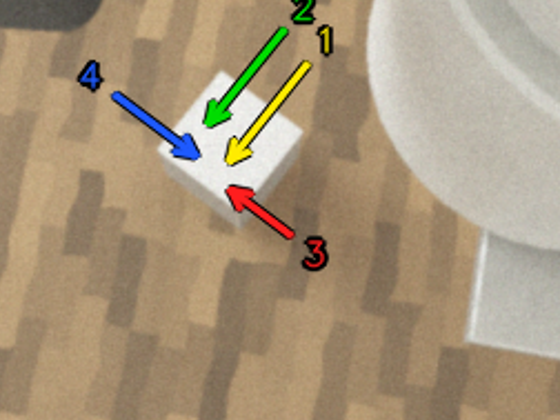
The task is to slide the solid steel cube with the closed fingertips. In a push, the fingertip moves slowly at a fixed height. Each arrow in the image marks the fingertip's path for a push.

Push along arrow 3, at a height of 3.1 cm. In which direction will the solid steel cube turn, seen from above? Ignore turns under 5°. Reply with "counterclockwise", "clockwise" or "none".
clockwise
